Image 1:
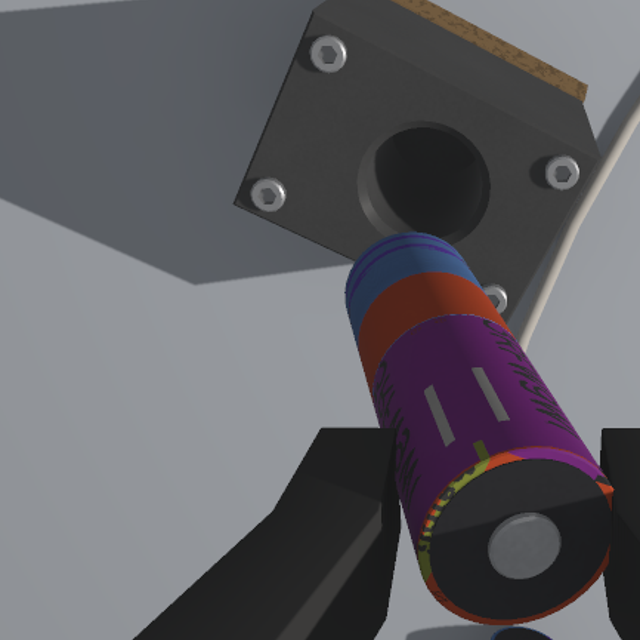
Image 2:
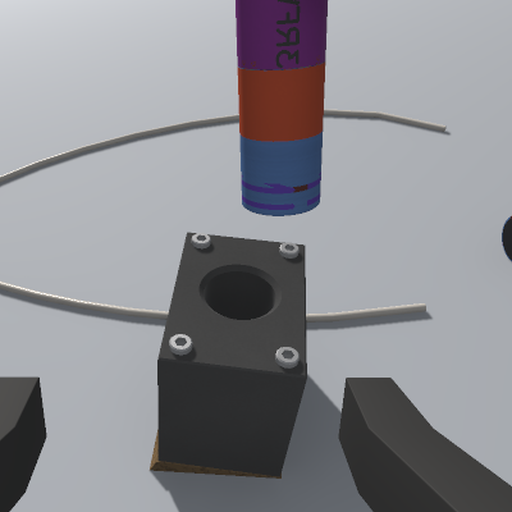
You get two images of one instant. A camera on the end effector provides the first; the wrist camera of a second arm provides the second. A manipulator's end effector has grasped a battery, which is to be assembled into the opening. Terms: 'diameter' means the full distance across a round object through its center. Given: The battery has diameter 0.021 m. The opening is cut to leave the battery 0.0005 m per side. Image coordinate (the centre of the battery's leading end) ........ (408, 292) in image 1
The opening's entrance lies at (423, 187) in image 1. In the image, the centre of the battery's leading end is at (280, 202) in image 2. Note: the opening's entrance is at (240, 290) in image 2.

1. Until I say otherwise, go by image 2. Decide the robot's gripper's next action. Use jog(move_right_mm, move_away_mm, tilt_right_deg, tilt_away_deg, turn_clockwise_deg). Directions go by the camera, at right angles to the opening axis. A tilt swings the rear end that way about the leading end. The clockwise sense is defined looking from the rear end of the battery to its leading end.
jog(-7.7, -3.9, 9, -12, 0)
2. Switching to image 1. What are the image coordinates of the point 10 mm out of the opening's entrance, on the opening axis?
(419, 203)
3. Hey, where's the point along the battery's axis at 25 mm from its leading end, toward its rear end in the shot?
(437, 355)
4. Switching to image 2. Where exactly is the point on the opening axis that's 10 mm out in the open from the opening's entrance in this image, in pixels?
(243, 265)
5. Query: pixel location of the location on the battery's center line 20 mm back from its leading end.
(280, 127)
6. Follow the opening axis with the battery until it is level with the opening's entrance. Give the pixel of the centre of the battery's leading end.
(266, 286)
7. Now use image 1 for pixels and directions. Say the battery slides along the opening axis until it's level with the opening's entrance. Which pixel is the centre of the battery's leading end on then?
(423, 230)
